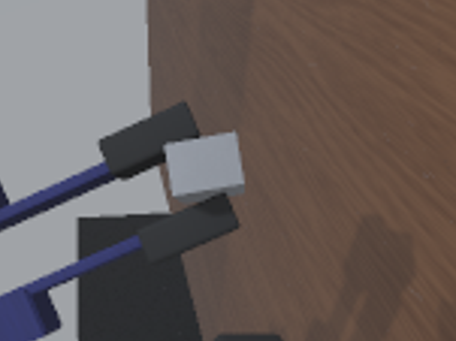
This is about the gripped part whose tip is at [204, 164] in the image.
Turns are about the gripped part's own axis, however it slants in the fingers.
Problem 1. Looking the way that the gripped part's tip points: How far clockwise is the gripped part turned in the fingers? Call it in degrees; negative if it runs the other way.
-14
